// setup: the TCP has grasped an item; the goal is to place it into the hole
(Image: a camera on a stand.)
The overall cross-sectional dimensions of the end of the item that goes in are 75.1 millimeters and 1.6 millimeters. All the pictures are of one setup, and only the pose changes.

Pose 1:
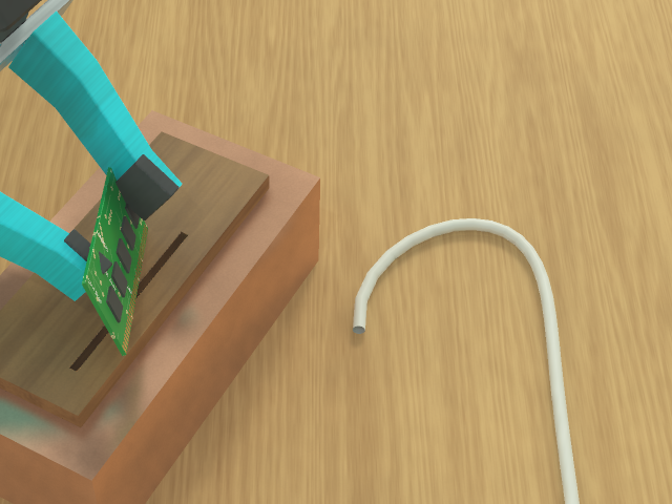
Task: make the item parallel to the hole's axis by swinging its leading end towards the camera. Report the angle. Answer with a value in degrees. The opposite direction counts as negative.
-15
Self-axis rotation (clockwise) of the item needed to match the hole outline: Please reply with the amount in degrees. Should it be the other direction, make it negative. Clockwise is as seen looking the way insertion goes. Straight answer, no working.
30
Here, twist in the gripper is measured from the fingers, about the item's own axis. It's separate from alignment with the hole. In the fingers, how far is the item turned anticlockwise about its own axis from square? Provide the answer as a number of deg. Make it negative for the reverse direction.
30
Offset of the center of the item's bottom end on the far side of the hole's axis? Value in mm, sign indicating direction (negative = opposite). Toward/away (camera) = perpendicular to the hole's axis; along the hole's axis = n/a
-2.0
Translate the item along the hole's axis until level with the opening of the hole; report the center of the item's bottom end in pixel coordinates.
[138, 301]

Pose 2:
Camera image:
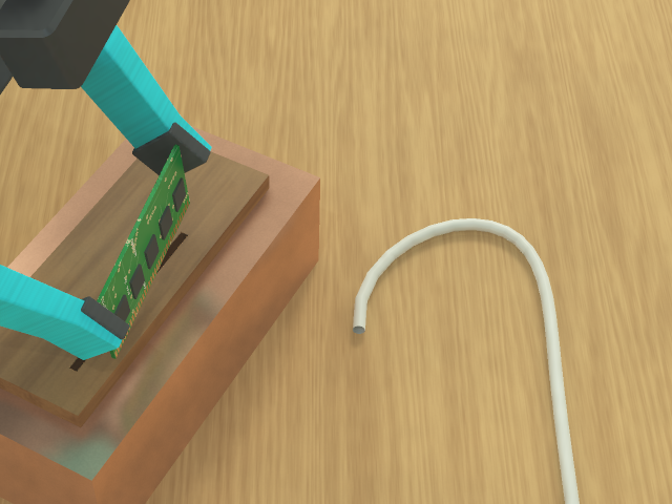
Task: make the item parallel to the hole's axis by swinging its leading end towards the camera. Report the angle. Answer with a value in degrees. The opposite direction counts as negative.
4
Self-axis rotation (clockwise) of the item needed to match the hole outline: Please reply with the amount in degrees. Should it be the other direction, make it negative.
11
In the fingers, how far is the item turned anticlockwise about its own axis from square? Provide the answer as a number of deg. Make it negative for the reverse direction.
0
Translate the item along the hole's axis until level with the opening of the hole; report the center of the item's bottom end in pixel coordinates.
[155, 297]

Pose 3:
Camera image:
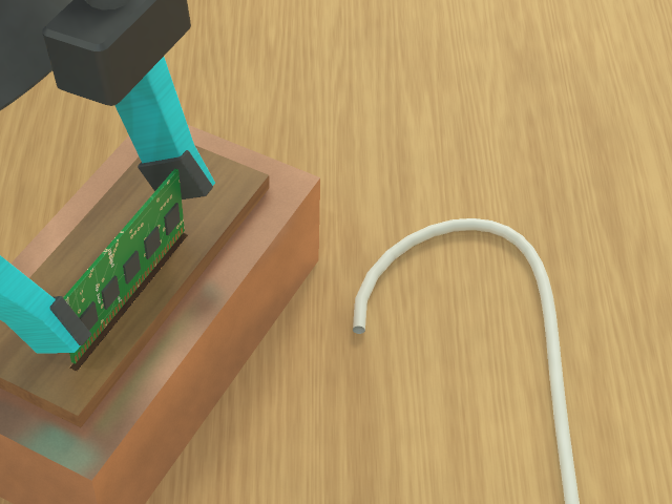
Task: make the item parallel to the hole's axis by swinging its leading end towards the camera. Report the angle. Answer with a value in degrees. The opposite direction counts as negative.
0
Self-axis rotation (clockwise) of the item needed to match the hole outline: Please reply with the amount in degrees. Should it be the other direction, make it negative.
0
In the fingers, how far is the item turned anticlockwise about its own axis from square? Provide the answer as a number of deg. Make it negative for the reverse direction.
0
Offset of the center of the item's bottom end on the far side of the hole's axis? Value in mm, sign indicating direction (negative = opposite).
0.0
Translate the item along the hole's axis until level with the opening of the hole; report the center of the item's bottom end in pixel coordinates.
[131, 298]

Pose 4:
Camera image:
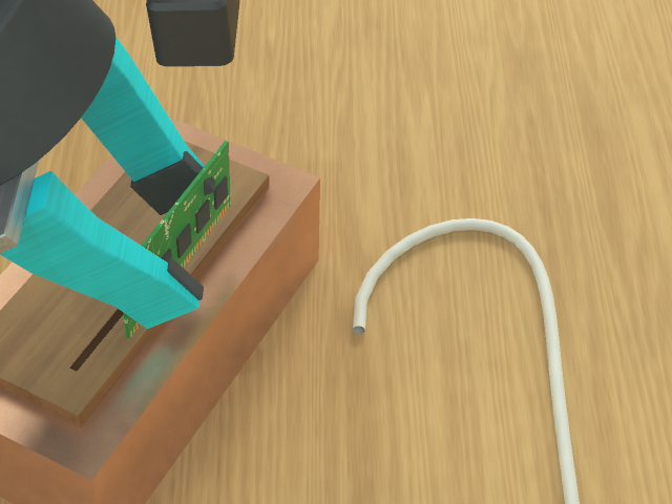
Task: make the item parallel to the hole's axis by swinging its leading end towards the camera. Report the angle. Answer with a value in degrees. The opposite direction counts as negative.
-1
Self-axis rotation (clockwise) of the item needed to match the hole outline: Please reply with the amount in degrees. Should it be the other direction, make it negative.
2
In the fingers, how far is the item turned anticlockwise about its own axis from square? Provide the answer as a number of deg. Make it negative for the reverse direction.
-25
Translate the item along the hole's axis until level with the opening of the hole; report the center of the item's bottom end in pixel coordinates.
[183, 293]

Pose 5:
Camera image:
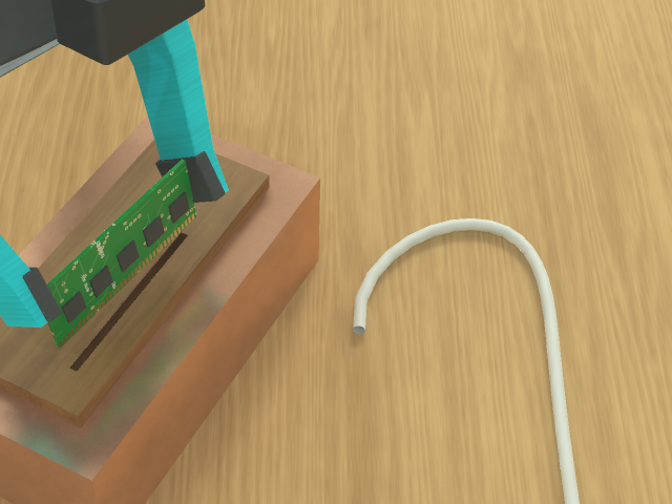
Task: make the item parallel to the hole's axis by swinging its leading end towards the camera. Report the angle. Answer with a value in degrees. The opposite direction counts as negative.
6
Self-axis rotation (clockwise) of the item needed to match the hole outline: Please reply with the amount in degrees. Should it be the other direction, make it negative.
-11
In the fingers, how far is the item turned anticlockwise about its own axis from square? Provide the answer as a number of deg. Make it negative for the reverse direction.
0
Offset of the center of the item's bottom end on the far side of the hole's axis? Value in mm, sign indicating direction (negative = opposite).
0.1
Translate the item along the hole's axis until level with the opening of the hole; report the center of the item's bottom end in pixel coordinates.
[132, 298]

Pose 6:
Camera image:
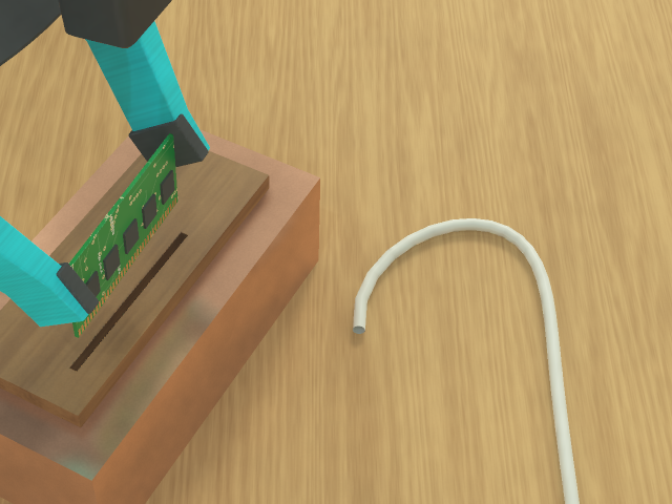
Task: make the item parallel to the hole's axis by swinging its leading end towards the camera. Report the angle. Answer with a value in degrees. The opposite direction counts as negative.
-1
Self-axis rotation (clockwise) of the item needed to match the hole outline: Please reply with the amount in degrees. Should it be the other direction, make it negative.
5
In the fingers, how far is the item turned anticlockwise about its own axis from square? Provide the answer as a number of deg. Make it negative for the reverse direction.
0
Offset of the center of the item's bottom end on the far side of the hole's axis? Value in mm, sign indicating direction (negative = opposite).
-2.8
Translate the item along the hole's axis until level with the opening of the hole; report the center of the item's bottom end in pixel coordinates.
[134, 303]
